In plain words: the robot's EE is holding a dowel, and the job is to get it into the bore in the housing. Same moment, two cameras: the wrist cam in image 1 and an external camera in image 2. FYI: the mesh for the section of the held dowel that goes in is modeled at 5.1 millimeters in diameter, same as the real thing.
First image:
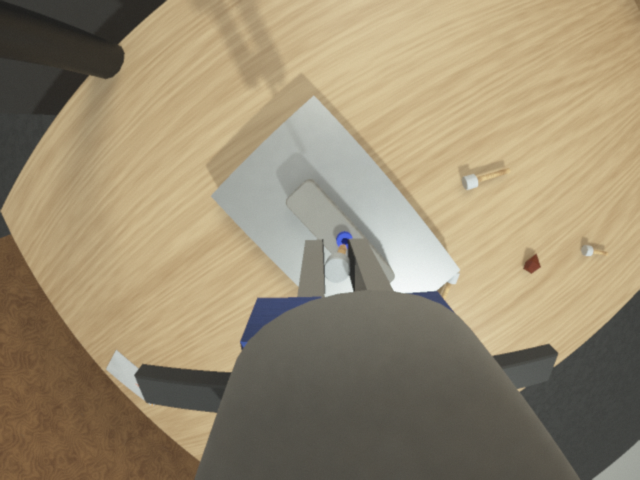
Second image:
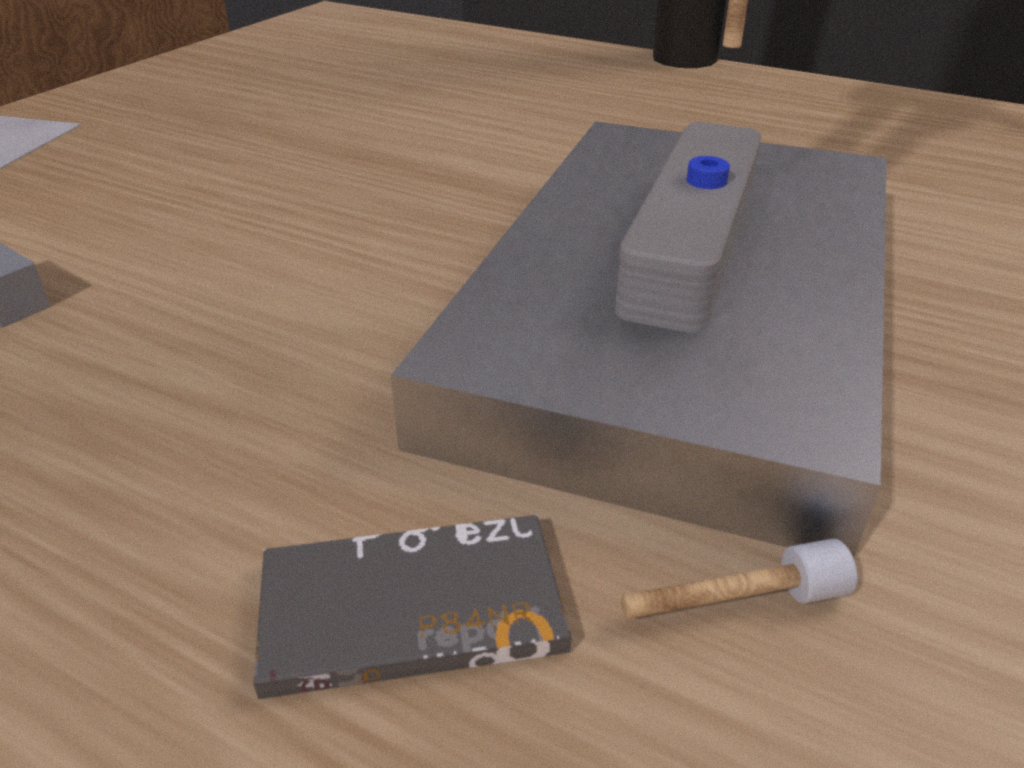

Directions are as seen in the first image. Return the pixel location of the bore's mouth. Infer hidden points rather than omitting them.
(344, 241)
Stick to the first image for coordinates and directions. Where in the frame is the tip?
(342, 248)
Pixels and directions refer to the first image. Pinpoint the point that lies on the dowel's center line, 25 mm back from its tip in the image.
(340, 257)
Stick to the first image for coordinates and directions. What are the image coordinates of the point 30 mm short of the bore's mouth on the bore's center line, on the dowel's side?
(347, 253)
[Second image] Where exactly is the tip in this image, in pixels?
(731, 46)
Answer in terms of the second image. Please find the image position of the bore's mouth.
(709, 163)
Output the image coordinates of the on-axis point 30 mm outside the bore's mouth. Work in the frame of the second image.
(724, 62)
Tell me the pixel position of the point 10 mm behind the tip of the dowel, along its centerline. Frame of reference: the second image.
(737, 8)
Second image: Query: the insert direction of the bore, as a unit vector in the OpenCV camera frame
[0.00, 0.80, 0.60]
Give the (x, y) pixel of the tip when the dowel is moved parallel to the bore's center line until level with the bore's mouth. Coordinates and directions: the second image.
(714, 156)
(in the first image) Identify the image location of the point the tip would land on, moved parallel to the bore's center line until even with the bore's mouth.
(340, 235)
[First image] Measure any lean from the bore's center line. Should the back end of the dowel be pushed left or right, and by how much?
Right, 5°
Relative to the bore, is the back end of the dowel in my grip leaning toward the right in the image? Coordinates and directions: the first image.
No
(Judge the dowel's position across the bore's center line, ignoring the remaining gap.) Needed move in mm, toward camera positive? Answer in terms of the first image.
-5.4 mm
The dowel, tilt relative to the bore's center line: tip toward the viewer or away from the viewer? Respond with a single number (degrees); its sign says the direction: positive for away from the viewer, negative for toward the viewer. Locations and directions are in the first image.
6
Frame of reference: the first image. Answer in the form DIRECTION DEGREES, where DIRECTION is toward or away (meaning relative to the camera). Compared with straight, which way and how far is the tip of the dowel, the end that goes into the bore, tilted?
away 6
